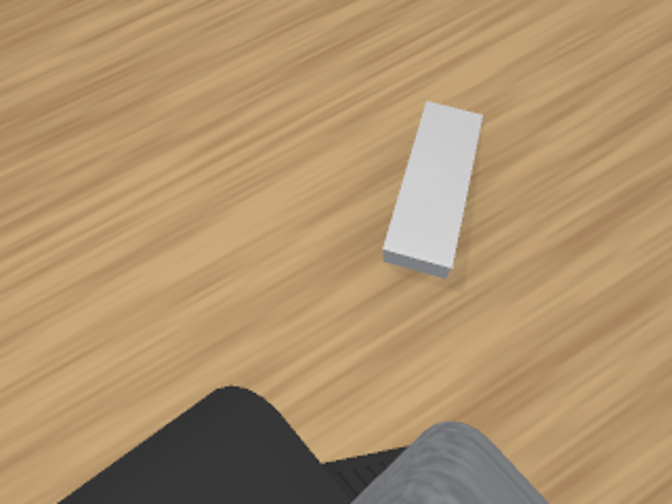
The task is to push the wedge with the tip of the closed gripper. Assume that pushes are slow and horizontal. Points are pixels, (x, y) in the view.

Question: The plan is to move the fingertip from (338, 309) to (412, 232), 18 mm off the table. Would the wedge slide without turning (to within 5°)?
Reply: Yes
